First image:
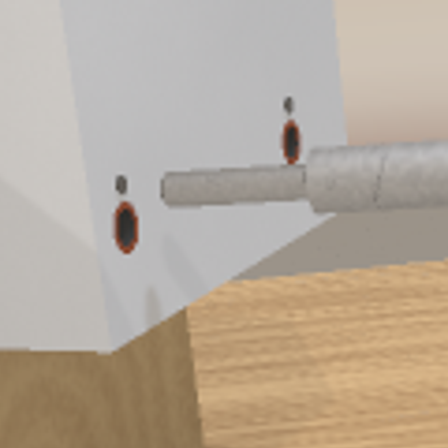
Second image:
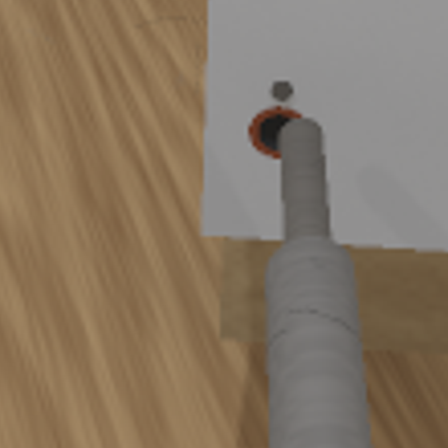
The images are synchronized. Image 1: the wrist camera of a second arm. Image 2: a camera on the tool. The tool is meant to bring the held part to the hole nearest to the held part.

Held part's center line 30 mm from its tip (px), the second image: [317, 390]
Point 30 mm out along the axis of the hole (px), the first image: [369, 229]

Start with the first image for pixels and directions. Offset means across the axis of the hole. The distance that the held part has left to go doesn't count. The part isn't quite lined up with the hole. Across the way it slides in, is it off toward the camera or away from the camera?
away

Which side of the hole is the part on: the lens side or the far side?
the far side
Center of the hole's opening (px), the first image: [125, 227]
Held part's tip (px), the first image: [164, 190]
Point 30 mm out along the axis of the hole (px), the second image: [243, 388]
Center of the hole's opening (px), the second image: [279, 132]
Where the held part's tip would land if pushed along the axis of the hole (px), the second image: [304, 101]
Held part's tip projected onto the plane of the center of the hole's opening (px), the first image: [130, 190]

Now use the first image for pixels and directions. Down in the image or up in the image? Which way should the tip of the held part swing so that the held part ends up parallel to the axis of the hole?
Up

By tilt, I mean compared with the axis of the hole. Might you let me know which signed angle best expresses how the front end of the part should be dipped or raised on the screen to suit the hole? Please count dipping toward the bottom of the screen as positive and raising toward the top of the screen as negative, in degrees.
-3°
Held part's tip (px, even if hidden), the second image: [300, 131]
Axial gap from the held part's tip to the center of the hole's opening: 0.0044 m
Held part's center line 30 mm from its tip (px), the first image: [419, 174]
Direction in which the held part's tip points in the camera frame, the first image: [-0.97, 0.01, 0.24]

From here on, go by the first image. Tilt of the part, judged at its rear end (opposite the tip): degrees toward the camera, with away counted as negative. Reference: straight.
-6°

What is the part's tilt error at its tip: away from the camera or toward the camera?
The tip is off by 6° toward the camera.

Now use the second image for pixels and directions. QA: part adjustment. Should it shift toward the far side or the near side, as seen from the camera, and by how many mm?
Far side, 3.9 mm

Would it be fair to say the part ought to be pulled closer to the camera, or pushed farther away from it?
pushed
